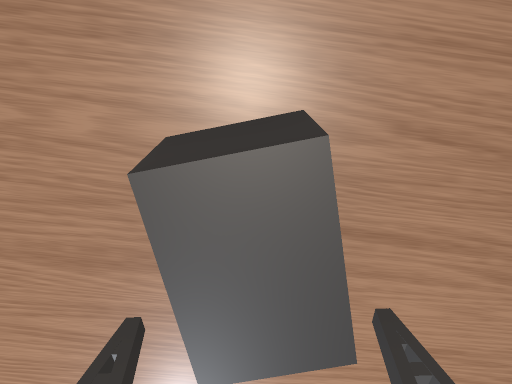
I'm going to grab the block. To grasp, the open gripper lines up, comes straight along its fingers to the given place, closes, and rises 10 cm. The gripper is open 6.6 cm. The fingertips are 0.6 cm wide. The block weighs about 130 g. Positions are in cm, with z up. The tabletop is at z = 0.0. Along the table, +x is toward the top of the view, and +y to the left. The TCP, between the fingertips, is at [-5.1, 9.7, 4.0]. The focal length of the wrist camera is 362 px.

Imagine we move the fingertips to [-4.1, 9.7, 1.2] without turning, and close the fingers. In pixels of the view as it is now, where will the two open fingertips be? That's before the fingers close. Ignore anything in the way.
[160, 244] and [350, 237]

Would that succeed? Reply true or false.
true

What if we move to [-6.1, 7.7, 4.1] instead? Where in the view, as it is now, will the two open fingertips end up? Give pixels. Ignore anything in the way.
[213, 353] and [438, 345]
